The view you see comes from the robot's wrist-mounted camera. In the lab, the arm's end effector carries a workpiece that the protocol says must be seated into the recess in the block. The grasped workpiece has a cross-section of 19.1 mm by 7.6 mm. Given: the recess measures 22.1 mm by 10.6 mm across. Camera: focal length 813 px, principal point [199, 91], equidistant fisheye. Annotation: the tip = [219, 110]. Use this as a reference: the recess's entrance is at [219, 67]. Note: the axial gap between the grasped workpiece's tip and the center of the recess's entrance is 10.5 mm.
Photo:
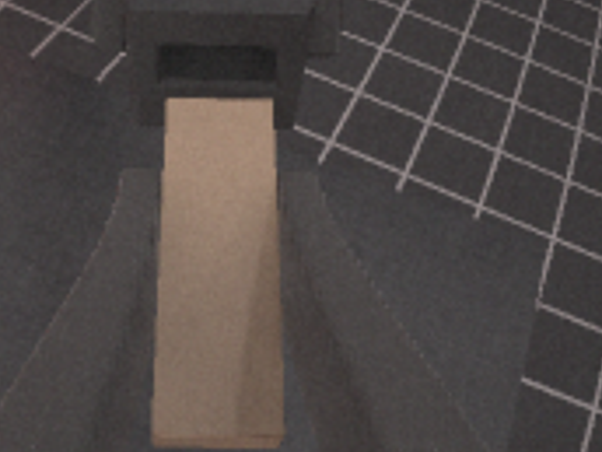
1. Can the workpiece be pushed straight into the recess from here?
Yes. It's lined up and straight, so slide it straight in.
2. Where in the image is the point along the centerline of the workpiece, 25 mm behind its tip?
[218, 230]
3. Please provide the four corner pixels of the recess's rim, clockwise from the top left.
[161, 47], [278, 50], [273, 86], [162, 83]
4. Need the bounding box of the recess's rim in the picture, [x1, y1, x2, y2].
[161, 47, 278, 86]
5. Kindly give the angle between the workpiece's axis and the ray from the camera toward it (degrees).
53.0
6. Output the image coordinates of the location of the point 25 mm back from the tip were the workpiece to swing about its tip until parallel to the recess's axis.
[218, 230]
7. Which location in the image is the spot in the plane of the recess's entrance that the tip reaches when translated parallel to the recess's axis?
[219, 67]
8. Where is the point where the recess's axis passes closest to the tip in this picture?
[219, 110]
